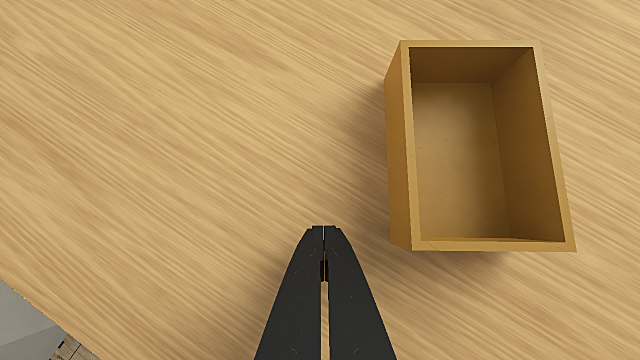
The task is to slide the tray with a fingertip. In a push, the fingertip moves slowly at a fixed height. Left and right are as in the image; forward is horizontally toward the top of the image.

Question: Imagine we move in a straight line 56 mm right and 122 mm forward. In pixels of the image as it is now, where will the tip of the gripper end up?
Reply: (415, 29)

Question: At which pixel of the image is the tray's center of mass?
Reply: (456, 150)

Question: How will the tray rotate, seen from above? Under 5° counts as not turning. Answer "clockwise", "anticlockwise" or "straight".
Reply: clockwise

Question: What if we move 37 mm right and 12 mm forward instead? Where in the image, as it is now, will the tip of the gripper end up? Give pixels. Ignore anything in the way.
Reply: (393, 212)
